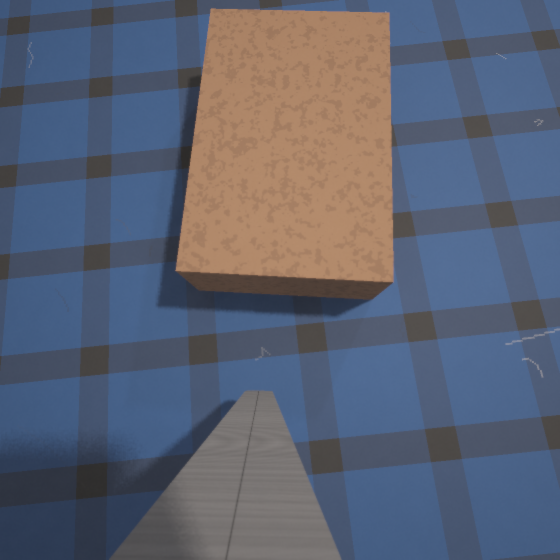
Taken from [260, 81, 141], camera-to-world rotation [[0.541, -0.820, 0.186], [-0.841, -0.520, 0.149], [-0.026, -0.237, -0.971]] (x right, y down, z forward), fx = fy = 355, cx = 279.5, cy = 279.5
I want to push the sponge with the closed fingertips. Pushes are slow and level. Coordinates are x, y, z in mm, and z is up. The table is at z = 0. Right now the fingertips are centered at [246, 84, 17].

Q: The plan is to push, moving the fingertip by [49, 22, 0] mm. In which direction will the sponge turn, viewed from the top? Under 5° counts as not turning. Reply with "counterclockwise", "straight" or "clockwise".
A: straight

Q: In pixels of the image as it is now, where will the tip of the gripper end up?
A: [283, 246]

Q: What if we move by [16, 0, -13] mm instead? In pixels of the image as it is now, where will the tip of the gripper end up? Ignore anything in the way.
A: [285, 357]

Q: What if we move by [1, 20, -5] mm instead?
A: [216, 360]

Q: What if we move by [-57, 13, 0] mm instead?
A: [123, 536]
